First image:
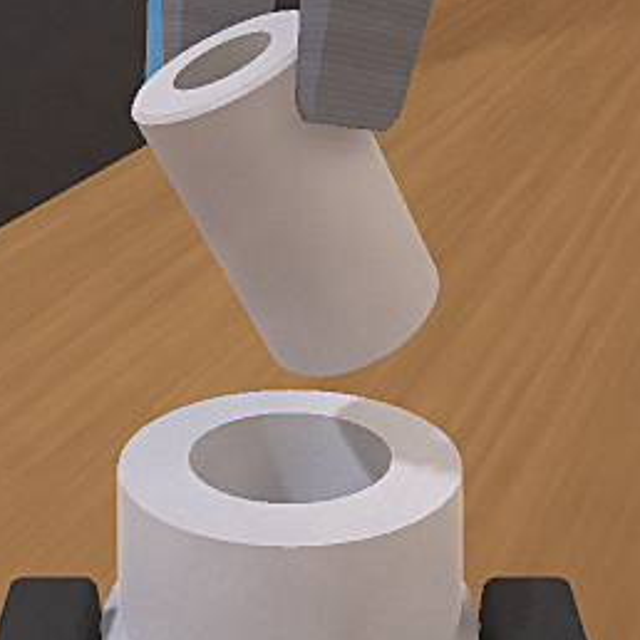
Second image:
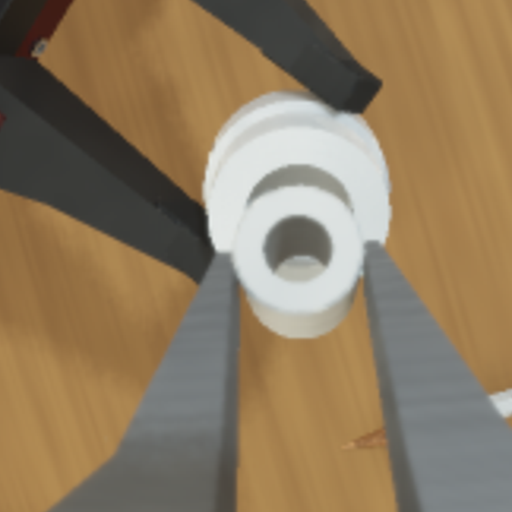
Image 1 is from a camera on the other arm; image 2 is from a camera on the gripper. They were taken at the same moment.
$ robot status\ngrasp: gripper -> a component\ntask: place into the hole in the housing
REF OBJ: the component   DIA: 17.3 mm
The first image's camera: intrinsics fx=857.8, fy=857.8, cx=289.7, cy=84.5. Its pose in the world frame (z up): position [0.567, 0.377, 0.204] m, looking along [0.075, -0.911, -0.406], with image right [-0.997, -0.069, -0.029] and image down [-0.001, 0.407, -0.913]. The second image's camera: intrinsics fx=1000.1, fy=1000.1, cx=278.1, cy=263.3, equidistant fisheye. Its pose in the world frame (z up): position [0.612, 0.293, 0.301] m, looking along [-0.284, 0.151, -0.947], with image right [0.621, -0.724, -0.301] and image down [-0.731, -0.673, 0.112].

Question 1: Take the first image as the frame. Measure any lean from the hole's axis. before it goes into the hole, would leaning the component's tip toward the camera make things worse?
no

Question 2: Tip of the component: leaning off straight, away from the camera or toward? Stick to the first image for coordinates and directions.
Away

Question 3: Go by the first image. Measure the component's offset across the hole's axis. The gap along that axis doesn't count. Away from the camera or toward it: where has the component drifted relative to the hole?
Away from it

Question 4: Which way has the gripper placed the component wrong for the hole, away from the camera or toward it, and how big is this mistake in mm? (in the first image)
Away from the camera, 4.3 mm.

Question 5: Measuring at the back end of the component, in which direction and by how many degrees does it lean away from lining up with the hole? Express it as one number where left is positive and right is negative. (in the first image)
+24°

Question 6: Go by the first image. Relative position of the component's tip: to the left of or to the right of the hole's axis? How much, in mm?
5.6 mm right

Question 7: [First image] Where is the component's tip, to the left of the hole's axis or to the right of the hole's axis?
right
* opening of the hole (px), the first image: (290, 452)
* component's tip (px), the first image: (351, 305)
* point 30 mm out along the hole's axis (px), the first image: (290, 116)
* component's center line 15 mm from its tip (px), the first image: (283, 177)
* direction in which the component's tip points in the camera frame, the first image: [0.42, 0.84, 0.35]
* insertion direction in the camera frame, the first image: [0.00, 1.00, 0.02]
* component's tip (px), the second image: (301, 284)
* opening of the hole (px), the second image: (299, 216)
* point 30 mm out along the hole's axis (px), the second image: (304, 287)
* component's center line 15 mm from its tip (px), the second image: (299, 266)
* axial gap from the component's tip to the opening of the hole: 12.1 mm
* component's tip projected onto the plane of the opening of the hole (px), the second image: (299, 256)
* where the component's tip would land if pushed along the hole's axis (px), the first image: (351, 433)
